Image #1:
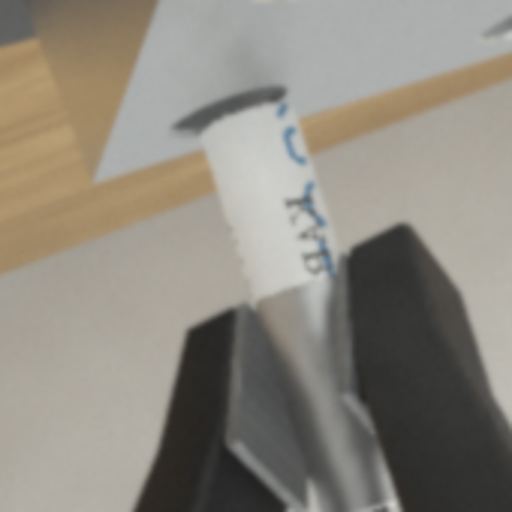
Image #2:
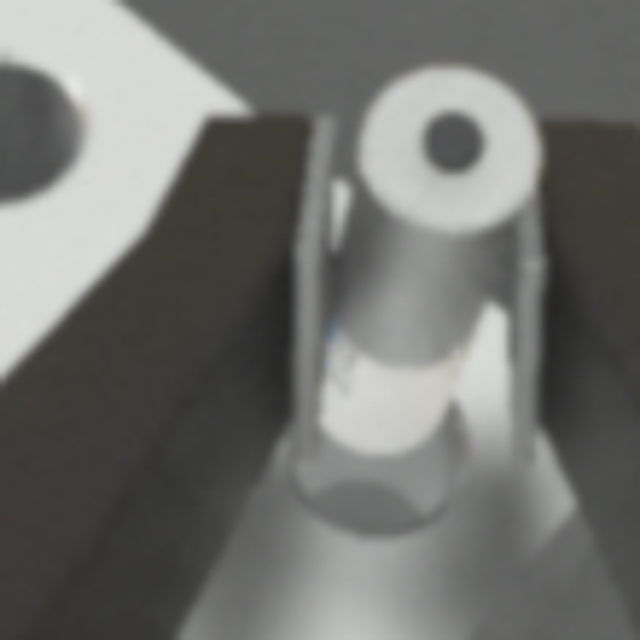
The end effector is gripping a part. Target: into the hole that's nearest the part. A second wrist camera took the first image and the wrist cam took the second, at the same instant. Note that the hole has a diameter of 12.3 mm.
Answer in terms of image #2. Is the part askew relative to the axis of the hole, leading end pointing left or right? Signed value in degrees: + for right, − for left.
-3
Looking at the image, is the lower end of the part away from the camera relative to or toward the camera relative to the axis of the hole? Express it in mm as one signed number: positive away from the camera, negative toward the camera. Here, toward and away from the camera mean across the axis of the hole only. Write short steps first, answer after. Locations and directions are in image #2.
Image #2: leading end at (378, 384), hole at (377, 444)
Image #1: leading end at (246, 119), hole at (227, 113)
Let g be the gap along the axis, d the offset away from image #2's camera, and s the offset to the right in image #2
s ≈ -0.6 mm
In image #2 it looks 4.2 mm out along the axis: 0.34 g + 0.94 d = 4.2
In image #1 it looks 1.3 mm out along the axis: 0.98 g + 0.21 d + 0.05 s = 1.3
Solving: g = 0.4 mm, d = 4.3 mm
So: 4.3
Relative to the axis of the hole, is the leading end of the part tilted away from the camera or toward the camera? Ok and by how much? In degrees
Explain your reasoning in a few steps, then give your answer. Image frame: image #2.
Leading end at (378, 384)
30 mm back along its center line: (424, 236)
If it were straight, that would be at (407, 209)
The difference has a component of 23.2 px toward the camera
At about 14.64 px/mm, that's 23.2 / 14.64 = 1.6 mm
Its back end leans asin(1.6 / 30) = 3° that way, so its leading end points away from the camera
So: Away, 3°
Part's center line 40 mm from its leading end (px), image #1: (359, 471)
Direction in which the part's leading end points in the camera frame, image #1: [-0.31, -0.95, 0.09]
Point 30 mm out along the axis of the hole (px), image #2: (405, 276)
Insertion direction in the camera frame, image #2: [-0.08, 0.58, 0.81]
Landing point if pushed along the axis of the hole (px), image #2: (378, 387)
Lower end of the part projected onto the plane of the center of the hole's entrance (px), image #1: (244, 115)
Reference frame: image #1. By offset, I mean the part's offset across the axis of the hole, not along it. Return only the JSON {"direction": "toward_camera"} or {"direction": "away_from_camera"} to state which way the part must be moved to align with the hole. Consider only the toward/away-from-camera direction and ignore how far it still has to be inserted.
{"direction": "toward_camera"}
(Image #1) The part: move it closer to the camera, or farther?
Closer
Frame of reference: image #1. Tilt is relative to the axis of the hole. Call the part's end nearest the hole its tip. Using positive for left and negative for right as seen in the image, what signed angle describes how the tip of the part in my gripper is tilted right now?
-3°
